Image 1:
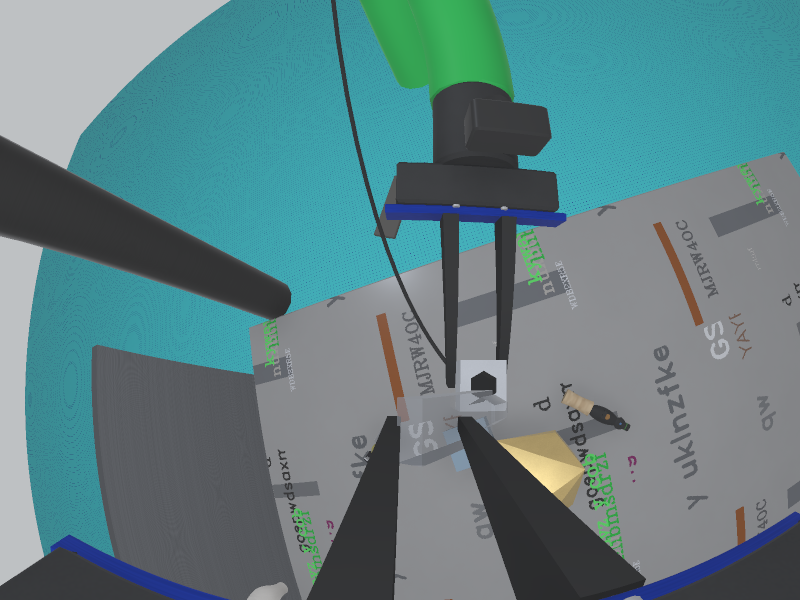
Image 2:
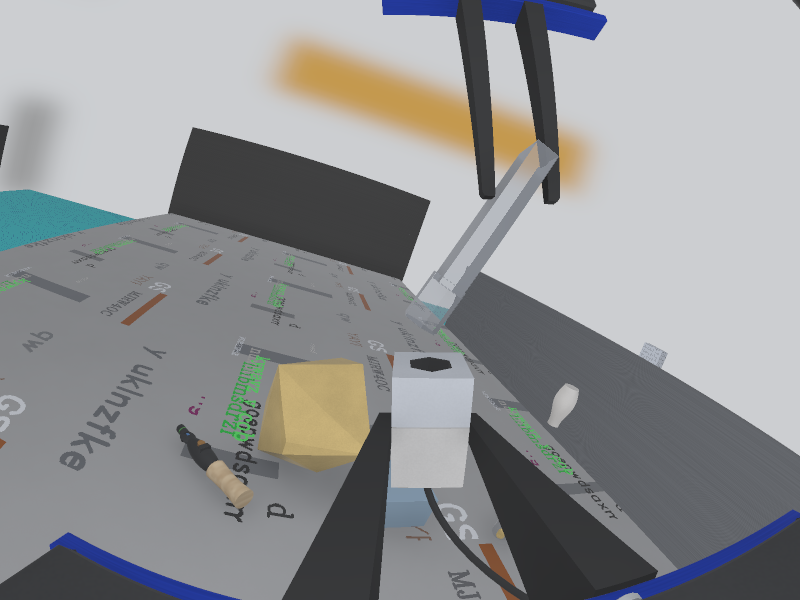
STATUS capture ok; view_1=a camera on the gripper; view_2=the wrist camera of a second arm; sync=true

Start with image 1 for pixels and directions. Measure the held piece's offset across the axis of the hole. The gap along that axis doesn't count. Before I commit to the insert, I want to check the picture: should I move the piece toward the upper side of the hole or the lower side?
Move it toward the upper side in the picture.

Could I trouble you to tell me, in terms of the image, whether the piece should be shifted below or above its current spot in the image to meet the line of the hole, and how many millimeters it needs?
Above, 14.2 mm

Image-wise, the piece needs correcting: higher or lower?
Higher

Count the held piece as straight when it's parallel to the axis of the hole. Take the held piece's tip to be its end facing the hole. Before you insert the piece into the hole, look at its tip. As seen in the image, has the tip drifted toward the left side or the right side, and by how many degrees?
The right side, 34 degrees

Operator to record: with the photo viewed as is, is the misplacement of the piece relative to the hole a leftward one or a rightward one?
Rightward

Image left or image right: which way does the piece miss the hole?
Image right
